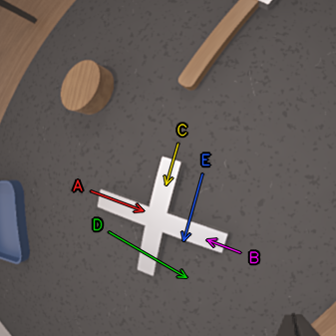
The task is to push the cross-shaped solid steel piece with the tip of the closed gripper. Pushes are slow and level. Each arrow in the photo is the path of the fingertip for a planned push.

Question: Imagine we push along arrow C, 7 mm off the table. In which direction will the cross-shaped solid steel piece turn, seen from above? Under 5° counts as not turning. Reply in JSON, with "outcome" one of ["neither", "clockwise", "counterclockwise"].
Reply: {"outcome": "neither"}
